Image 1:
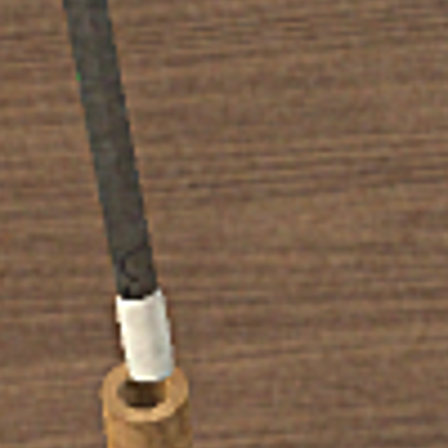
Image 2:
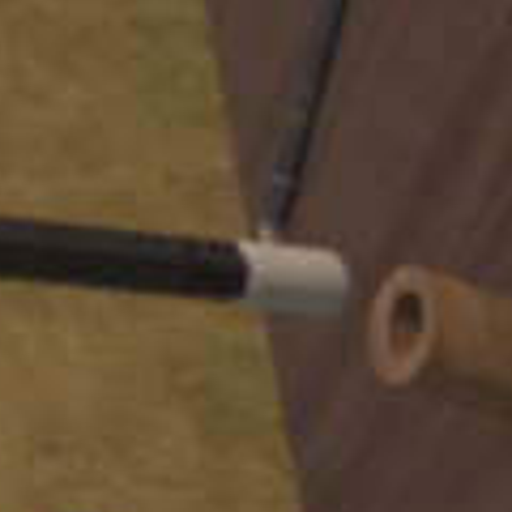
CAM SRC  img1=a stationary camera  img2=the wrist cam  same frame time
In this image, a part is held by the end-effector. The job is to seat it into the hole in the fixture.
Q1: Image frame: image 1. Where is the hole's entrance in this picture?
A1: (144, 389)
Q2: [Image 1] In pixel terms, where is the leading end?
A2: (153, 376)
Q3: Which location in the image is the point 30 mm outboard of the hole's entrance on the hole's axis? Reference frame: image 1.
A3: (128, 250)
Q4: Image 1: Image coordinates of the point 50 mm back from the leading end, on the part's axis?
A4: (97, 69)
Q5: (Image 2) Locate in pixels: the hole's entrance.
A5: (401, 323)
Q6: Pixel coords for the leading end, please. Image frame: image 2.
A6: (332, 283)
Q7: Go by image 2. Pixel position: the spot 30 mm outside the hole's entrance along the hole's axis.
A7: (156, 234)
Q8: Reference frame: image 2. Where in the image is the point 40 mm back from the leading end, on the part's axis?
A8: (39, 252)
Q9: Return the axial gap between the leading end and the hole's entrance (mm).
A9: 7.0 mm
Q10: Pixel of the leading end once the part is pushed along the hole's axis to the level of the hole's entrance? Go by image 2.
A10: (387, 303)
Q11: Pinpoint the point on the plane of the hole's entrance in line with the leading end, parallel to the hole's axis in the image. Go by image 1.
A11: (156, 407)
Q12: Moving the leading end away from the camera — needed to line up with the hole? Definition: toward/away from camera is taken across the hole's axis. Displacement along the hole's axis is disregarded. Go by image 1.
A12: yes
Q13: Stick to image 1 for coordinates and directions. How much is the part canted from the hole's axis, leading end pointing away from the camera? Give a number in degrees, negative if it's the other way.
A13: -19.6
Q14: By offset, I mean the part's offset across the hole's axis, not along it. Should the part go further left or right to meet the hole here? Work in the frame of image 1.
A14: left
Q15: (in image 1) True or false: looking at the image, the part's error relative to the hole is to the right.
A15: True
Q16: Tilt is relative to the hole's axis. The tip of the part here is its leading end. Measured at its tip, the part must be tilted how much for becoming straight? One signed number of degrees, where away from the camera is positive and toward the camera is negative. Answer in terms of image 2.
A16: -16.7°
